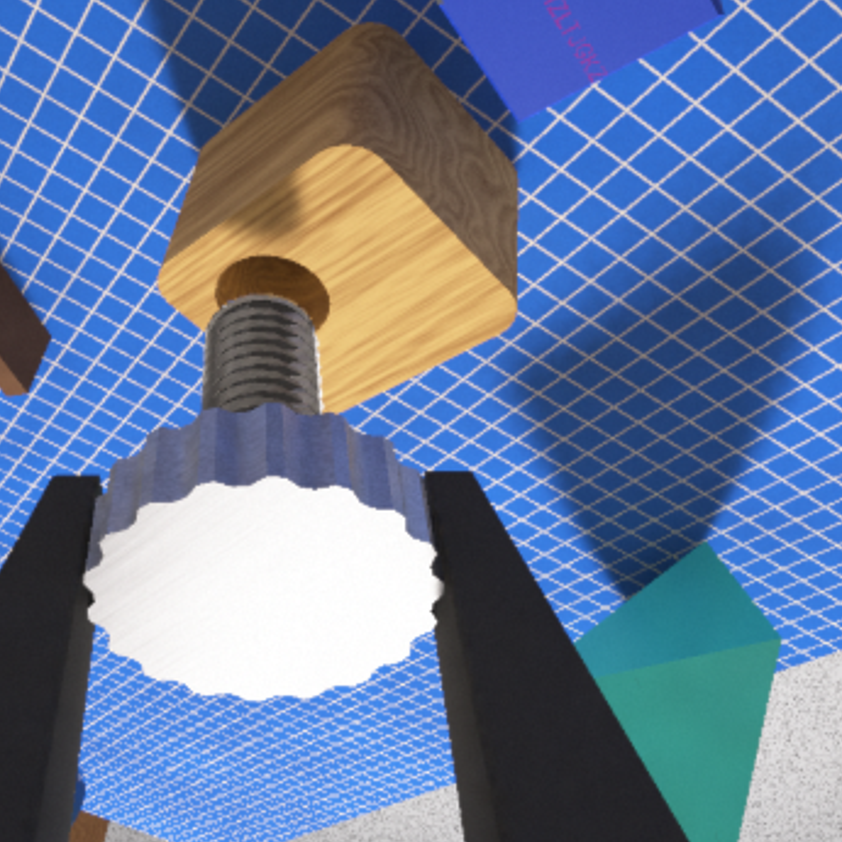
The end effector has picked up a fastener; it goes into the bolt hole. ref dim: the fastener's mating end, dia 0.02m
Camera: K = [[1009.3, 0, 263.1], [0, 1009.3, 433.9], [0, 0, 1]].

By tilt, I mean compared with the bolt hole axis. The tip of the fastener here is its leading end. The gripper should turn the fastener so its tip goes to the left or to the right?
So the tip goes to the right.
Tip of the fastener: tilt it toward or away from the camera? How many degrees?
Toward, 9°
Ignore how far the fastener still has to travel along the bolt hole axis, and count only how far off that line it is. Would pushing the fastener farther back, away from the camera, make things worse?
No
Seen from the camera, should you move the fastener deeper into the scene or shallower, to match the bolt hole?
Deeper
